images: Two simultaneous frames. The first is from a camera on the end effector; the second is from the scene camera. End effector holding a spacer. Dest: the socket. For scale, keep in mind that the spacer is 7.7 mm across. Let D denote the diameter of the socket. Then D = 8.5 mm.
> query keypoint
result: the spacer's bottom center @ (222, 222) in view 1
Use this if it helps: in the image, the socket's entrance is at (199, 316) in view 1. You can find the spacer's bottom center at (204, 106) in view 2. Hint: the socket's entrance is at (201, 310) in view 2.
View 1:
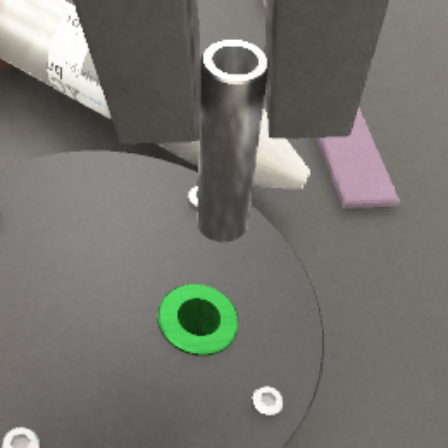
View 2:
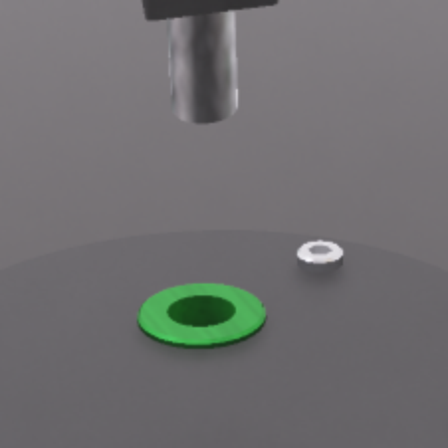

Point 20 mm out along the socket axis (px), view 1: (219, 249)
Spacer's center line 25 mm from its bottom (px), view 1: (235, 60)
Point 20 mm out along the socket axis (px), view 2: (198, 159)
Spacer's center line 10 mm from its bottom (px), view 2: (201, 29)
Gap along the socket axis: 27.0 mm
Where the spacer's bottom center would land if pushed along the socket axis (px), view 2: (208, 314)
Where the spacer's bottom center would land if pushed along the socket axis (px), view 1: (193, 319)
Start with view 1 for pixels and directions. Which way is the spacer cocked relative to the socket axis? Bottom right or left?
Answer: Right
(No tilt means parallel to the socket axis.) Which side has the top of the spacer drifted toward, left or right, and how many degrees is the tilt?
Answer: Left, 8.3°
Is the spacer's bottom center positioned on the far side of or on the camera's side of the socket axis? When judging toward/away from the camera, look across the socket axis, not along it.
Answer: Camera's side
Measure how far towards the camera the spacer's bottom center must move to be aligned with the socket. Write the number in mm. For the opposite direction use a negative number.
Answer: -1.0
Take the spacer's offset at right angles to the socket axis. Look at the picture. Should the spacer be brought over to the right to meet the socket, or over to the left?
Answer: right
